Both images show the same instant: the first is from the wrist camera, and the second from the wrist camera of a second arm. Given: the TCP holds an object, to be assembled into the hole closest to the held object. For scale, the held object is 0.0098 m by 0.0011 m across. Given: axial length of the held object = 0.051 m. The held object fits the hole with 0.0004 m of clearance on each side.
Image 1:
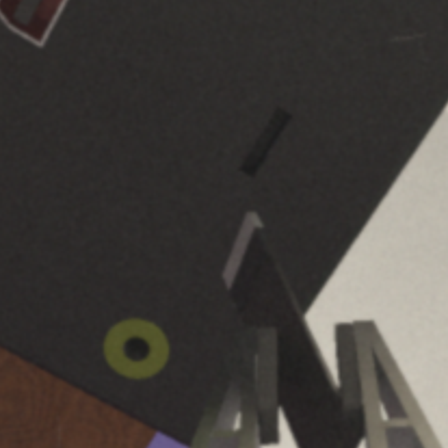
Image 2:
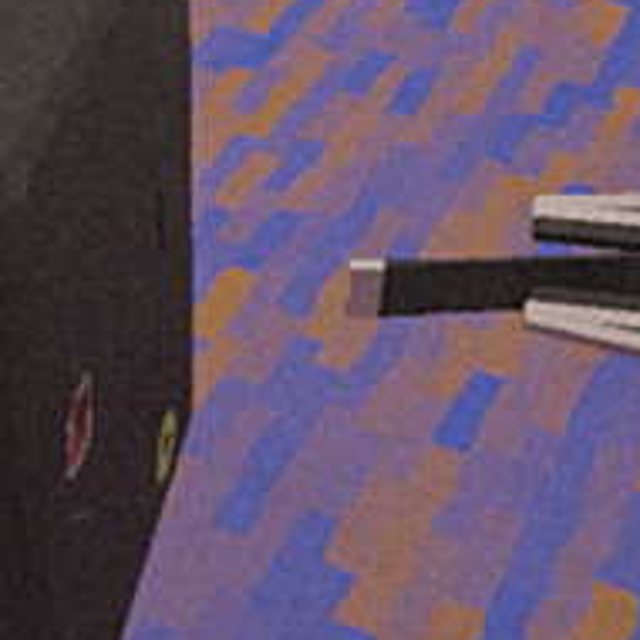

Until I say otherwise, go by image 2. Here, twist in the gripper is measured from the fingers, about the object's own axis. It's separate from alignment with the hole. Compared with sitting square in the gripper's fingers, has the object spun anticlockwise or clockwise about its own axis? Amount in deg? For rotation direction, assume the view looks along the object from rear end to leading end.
Clockwise, 25.0°

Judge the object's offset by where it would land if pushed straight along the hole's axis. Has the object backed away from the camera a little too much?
Yes

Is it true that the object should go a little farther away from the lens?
No

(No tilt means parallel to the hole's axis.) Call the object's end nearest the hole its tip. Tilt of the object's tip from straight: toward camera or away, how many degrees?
Toward, 13.4°

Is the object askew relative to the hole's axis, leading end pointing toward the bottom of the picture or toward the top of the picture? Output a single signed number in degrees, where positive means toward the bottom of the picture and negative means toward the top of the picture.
9.8

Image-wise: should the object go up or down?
Up

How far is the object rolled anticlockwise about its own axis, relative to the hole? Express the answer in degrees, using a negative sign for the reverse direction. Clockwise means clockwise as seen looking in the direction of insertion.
11.4
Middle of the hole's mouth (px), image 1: (264, 144)
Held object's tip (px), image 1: (239, 244)
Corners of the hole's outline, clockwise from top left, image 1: (278, 109), (290, 116), (251, 177), (239, 171)
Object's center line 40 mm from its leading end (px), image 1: (317, 417)
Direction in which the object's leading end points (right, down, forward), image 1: [-0.24, -0.60, 0.76]
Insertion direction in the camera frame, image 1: [0.00, -0.48, 0.88]
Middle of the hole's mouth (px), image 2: (161, 223)
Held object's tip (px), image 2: (348, 290)
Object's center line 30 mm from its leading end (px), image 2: (584, 281)
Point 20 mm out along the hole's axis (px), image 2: (318, 244)
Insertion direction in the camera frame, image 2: [-0.97, -0.10, 0.23]
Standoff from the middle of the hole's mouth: 24 mm
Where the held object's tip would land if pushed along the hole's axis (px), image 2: (163, 265)
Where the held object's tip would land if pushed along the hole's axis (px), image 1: (242, 185)

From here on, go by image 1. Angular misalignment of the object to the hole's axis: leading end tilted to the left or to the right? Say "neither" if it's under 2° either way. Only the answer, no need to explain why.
Left
